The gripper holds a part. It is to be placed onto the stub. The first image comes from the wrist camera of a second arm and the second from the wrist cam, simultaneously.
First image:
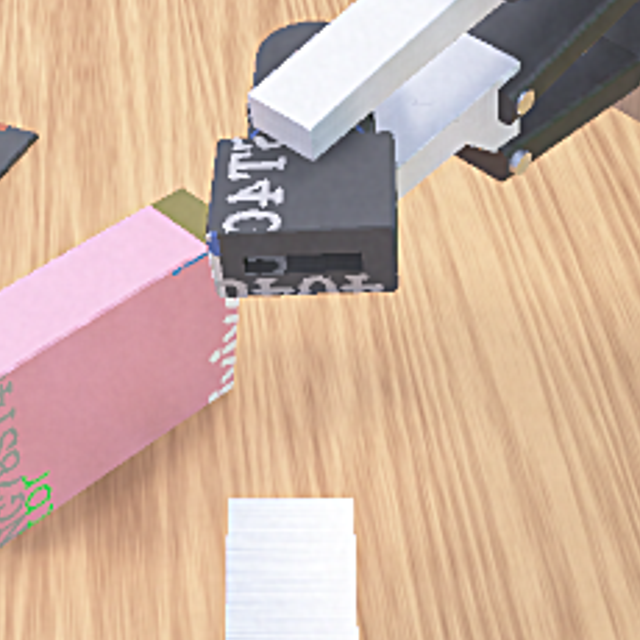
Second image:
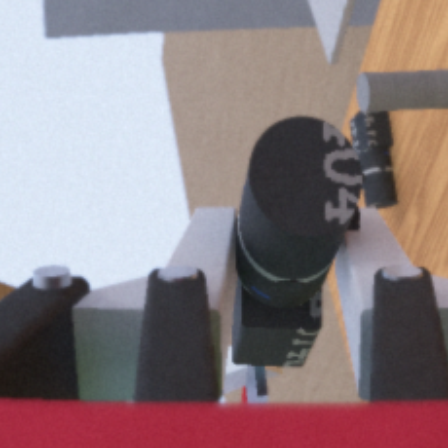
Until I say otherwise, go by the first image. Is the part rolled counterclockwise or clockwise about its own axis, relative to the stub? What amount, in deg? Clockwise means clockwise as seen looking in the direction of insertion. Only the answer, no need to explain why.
clockwise, 6.3 degrees

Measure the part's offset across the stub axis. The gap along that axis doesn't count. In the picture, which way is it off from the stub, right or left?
right

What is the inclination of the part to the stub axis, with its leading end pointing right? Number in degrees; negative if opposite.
-2.8

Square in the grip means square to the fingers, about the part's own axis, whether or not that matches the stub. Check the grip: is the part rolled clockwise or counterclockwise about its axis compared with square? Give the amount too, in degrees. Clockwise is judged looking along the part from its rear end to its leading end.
clockwise, 0.2 degrees

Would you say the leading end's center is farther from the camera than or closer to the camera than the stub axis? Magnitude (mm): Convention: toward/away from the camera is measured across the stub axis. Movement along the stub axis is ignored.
closer, 0.1 mm

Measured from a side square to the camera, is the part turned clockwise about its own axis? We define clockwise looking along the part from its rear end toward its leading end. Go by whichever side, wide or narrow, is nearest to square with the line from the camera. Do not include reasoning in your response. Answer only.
yes

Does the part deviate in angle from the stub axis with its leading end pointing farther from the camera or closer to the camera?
closer

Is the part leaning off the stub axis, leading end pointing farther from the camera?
no

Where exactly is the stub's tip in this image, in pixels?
[290, 504]

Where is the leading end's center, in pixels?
[303, 263]

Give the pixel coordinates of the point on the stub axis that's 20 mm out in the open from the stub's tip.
[289, 371]

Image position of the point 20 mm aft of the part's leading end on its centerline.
[308, 167]

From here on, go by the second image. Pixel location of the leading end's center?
[268, 299]

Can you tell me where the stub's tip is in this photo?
[259, 363]

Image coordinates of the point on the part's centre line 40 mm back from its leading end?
[299, 195]

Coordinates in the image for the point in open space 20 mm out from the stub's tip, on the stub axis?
[263, 328]

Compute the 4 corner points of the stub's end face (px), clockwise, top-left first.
[250, 332], [260, 331], [268, 395], [257, 396]

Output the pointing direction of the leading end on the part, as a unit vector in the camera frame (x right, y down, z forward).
[-0.13, 0.44, 0.89]

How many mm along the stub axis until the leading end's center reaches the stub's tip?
38.3 mm

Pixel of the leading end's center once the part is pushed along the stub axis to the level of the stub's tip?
[259, 371]

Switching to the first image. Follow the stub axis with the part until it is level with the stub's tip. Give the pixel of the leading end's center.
[306, 503]
